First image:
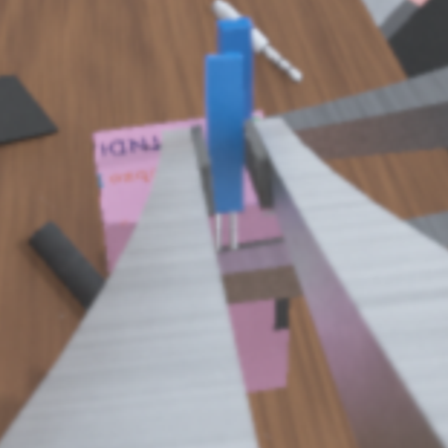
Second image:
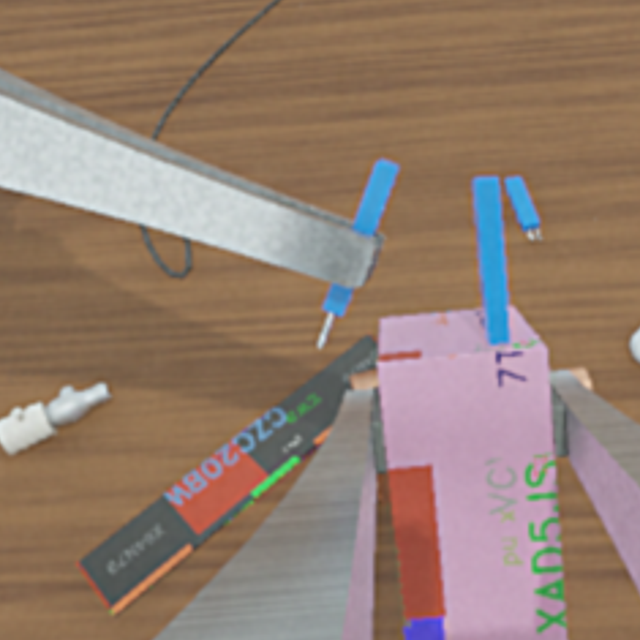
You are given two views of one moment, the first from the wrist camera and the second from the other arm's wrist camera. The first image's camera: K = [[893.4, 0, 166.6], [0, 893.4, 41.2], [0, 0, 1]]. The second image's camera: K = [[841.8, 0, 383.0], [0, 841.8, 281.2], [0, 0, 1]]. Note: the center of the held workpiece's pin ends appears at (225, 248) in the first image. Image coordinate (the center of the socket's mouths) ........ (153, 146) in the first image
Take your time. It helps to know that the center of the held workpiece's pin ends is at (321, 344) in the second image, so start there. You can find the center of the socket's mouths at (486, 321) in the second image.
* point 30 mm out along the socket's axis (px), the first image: (144, 19)
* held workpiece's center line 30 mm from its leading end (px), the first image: (224, 77)
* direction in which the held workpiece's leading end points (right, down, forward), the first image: [0.02, 0.99, 0.13]
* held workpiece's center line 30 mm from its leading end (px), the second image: (381, 184)
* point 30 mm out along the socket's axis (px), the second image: (473, 157)
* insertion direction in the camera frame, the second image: [0.10, 0.98, 0.15]
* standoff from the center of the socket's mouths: 0 mm
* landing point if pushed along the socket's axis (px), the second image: (321, 346)
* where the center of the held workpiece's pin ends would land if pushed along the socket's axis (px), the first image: (225, 250)
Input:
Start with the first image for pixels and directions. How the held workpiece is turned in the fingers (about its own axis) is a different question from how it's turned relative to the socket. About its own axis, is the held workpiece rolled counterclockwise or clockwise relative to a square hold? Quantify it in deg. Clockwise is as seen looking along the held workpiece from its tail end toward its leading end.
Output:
Unclear from this view: somewhere between 28° clockwise and 10° counterclockwise. I'd look again from closer, or from another side.
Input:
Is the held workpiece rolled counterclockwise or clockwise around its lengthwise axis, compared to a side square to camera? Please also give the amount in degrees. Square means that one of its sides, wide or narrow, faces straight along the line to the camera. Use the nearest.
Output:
Hard to tell from this view: probably between 39° clockwise and 19° counterclockwise. A closer look or another angle would help.
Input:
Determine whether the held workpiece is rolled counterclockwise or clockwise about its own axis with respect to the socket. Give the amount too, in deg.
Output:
Unclear from this view: somewhere between 31° clockwise and 7° counterclockwise. I'd look again from closer, or from another side.
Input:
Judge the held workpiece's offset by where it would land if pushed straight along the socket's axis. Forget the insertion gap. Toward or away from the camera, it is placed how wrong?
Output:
Too much toward the camera
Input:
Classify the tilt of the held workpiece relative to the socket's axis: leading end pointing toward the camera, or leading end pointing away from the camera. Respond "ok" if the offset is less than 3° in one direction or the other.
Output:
toward
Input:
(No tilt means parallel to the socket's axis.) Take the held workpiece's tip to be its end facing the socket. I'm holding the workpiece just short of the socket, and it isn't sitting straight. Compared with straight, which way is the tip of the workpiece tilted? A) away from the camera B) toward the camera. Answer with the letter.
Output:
B
